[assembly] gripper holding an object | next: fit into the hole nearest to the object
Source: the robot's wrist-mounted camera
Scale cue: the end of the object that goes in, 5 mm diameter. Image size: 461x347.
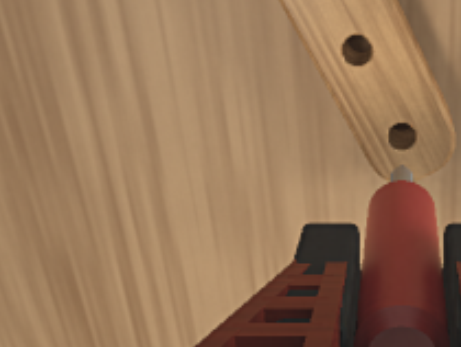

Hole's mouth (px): [401, 137]
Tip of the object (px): [401, 166]
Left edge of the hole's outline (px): [387, 137]
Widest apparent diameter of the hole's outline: 29 px
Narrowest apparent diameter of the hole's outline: 28 px
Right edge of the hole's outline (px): [416, 137]
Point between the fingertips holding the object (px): [401, 281]
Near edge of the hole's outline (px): [401, 123]
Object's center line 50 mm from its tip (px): [401, 274]
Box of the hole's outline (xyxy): [387, 123, 416, 150]
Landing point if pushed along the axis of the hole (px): [401, 139]
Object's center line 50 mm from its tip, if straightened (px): [401, 274]
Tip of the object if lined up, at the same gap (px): [401, 163]
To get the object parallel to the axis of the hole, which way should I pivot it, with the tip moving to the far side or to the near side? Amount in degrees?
0.0°
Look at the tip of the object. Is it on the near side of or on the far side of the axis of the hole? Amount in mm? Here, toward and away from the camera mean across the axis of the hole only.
Far side, 1 mm
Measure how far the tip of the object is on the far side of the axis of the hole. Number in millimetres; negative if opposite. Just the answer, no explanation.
1
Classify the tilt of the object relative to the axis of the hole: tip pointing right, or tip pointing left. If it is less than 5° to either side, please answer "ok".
ok
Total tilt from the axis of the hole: 0.0°
